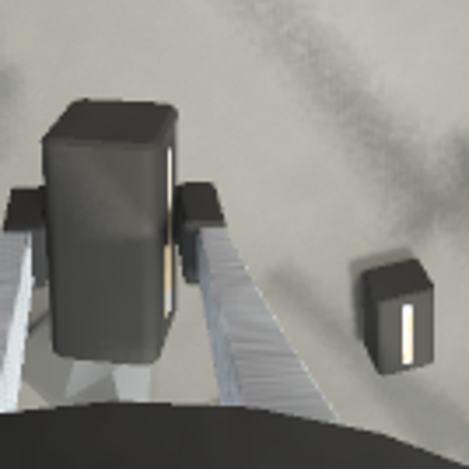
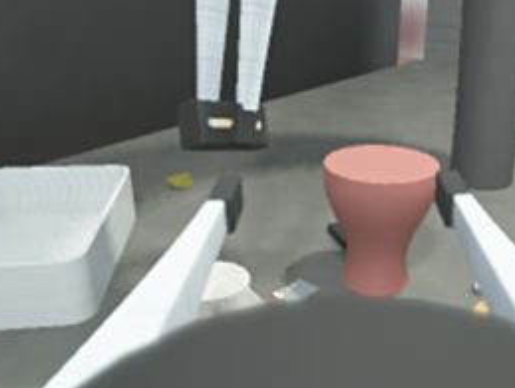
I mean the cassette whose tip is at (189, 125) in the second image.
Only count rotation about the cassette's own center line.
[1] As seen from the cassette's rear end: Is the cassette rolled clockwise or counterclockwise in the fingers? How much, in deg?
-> 13 degrees clockwise
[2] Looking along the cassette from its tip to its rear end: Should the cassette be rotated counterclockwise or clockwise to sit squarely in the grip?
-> clockwise
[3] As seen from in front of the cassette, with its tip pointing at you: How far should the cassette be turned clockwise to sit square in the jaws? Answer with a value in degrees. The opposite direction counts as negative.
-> 13
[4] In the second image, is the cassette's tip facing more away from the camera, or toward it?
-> toward
